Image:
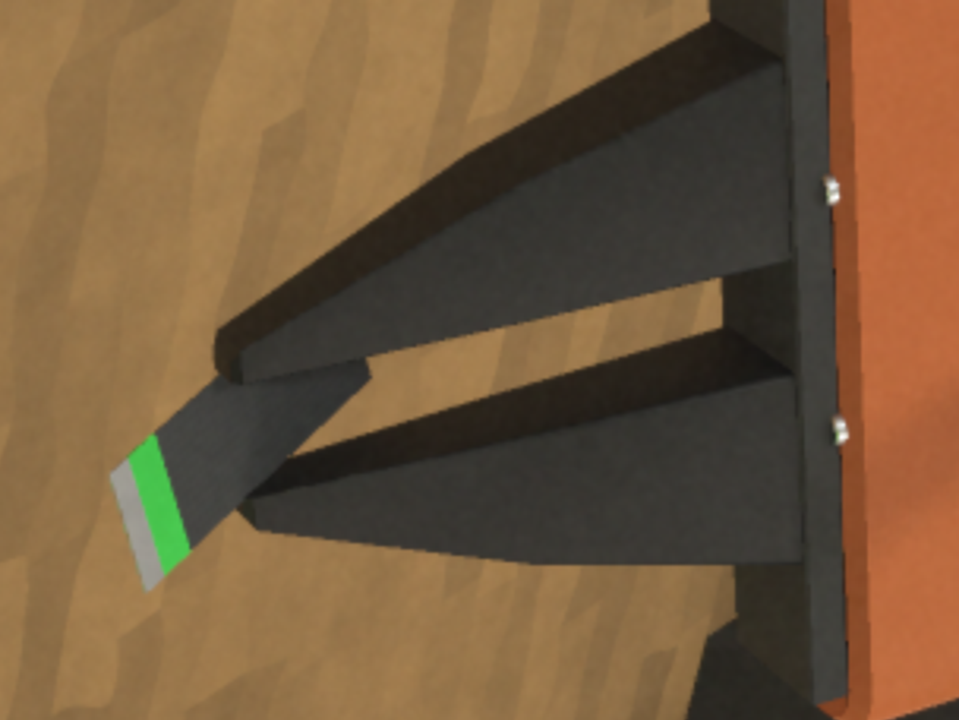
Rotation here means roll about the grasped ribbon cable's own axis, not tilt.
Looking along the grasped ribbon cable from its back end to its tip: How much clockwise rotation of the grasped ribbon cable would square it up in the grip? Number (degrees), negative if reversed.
-10
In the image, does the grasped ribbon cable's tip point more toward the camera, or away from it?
Toward
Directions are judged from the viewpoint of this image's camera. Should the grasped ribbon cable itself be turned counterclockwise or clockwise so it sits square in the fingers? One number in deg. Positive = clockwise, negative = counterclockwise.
+10
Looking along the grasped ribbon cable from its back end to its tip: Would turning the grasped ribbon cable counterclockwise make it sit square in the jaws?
Yes
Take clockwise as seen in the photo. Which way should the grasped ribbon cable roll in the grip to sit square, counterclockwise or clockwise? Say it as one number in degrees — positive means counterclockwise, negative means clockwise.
-10
